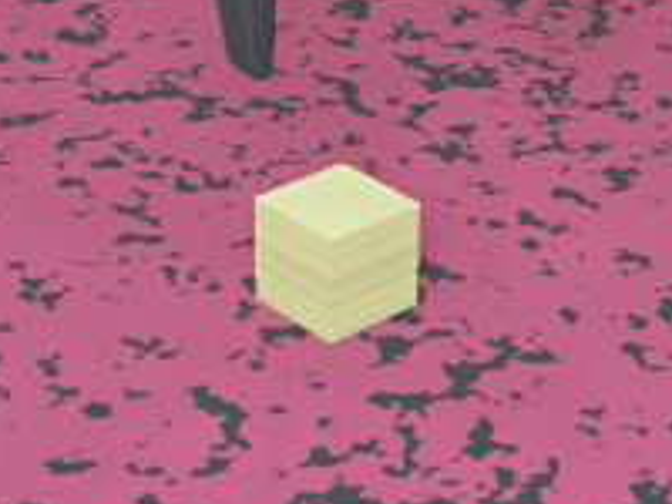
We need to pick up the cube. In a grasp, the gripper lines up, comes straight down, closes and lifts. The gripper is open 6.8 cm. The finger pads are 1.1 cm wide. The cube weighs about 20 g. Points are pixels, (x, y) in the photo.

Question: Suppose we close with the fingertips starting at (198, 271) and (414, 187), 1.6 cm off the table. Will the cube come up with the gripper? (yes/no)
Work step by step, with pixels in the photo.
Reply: Way in: clear.
The fingers overlap it by 1.2 cm from their tips.
Width at the pads: 2.7 cm
Once gripped, the pads press on it head-on.
Weight: about 20 g
Center of mass: (336, 251), 1.2 cm horizontally from the middle of where it's gripped
The pads can hold that.
Answer: yes
